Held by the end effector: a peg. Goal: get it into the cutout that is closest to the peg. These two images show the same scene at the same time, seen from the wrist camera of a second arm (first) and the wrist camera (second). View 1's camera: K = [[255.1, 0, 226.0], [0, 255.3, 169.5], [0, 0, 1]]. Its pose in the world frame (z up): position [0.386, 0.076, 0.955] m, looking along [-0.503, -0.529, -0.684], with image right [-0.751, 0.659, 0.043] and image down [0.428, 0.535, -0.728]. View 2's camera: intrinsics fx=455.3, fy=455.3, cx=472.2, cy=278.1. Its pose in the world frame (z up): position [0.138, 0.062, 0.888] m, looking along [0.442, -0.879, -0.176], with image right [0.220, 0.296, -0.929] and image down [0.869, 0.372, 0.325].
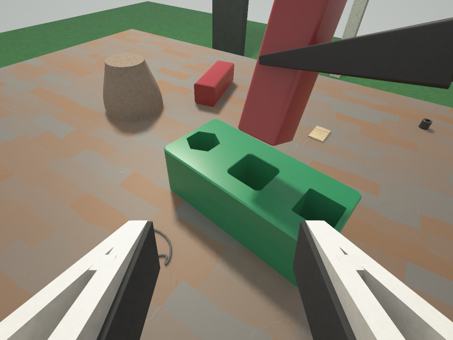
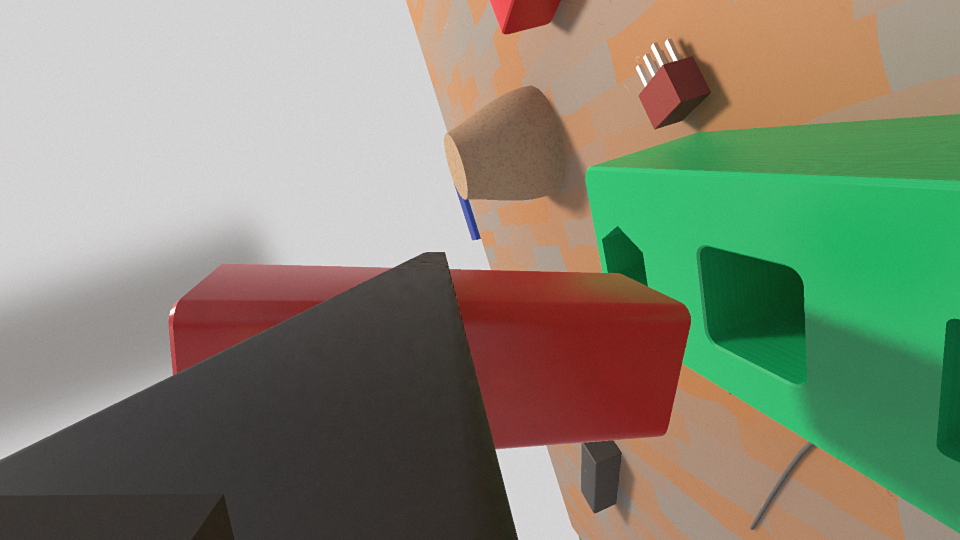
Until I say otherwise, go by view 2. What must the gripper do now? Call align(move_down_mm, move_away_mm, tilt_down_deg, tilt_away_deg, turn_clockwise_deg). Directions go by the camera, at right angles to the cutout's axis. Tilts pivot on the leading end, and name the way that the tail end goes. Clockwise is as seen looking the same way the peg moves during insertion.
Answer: align(2.1, 5.3, 17, 11, -1)

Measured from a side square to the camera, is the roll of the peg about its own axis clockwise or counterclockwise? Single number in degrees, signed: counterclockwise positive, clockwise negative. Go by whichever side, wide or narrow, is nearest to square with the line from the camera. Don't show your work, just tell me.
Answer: -25

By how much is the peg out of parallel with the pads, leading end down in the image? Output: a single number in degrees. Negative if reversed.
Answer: 7
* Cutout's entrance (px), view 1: [253, 170]
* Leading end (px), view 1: [265, 135]
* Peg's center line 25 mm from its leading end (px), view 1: [274, 108]
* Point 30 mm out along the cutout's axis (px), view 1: [257, 147]
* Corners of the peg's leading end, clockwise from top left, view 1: [237, 128], [259, 125], [292, 140], [273, 146]
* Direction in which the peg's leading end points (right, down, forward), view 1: [-0.25, 0.87, 0.43]
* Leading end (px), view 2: [639, 348]
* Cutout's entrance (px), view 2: [746, 312]
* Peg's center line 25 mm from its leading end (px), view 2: [565, 350]
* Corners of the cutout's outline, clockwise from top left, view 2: [696, 244], [801, 270], [805, 391], [707, 341]
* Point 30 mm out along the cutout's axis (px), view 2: [670, 343]
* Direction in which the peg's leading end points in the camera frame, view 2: [0.97, 0.02, 0.25]
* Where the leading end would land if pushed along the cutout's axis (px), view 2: [753, 302]
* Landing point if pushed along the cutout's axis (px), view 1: [259, 169]
